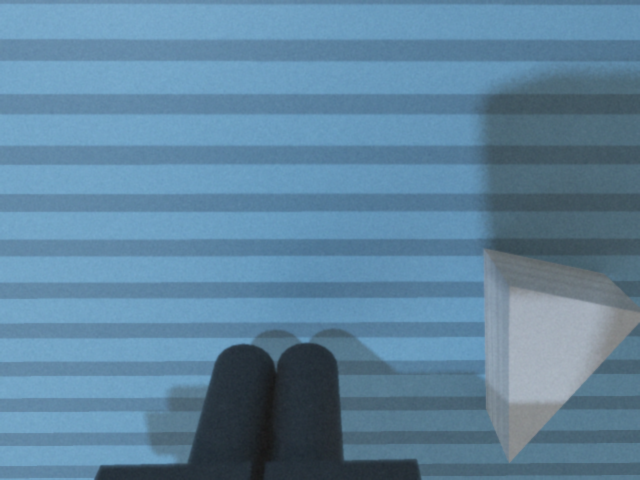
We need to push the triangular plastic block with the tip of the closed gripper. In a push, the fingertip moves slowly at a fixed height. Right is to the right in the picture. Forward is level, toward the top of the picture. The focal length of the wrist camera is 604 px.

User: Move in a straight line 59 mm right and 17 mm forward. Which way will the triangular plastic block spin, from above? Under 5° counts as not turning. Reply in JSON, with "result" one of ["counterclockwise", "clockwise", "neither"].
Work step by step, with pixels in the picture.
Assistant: The push goes from [276, 372] to [549, 304].
In the picture, it goes mostly right.
The center of mass is at [537, 334]. Projected to the push's height, it's at [545, 346].
The push's line passes above the center of mass.
Pushing right, above the center of mass, turns it clockwise.
Answer: {"result": "clockwise"}
